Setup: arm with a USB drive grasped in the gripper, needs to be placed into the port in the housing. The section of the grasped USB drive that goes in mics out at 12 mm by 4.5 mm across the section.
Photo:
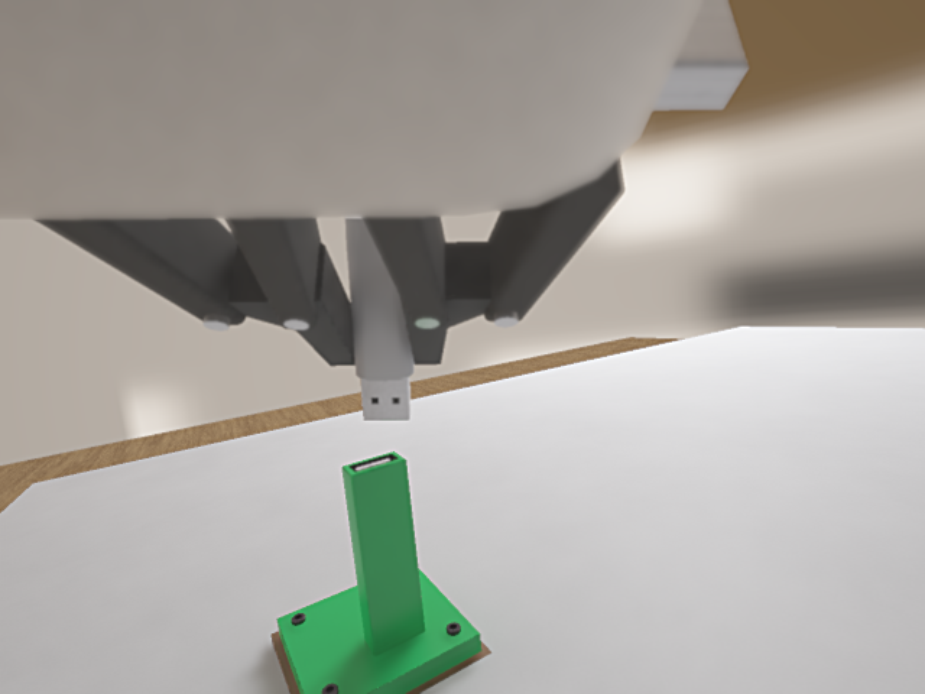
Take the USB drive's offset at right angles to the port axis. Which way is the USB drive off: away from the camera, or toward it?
toward

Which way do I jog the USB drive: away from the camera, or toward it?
away

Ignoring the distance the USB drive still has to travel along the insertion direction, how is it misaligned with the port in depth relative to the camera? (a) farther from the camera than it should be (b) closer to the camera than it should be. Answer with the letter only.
b

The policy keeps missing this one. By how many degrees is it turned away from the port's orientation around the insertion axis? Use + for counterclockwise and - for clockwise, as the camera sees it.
-30°

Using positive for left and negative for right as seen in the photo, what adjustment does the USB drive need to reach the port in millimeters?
+5 mm

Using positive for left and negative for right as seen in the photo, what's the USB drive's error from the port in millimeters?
-5 mm

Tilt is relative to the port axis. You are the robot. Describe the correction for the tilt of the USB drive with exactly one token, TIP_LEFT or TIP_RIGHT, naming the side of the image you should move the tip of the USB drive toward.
TIP_RIGHT

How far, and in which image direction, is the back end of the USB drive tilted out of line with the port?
3° to the right

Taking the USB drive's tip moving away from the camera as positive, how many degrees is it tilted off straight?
9°

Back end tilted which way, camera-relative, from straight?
Toward the camera.
